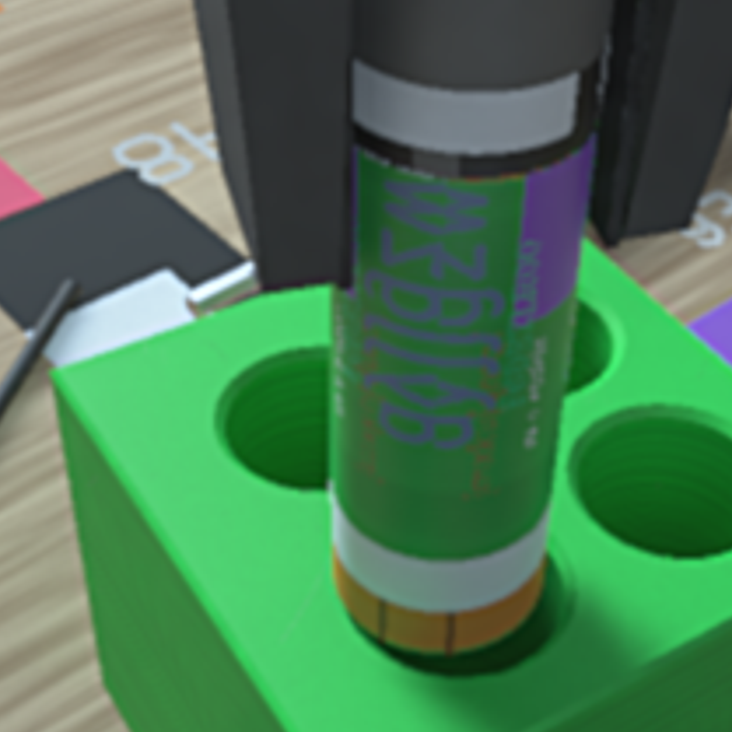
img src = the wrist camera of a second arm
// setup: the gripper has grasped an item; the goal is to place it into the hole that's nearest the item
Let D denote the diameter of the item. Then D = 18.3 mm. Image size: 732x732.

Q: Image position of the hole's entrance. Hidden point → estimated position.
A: (459, 582)
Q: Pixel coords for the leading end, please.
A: (437, 571)
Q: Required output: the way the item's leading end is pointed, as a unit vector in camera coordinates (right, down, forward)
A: [-0.06, 0.77, 0.64]
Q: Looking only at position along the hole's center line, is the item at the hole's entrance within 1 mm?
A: yes
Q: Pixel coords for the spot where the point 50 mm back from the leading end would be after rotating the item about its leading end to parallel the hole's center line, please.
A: (465, 76)
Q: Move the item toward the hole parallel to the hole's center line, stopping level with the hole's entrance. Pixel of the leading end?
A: (437, 572)
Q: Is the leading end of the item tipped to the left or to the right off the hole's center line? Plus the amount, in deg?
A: 0 deg
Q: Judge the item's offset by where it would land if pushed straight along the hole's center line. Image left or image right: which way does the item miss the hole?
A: Image left
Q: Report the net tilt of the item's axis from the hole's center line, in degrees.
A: 0 deg
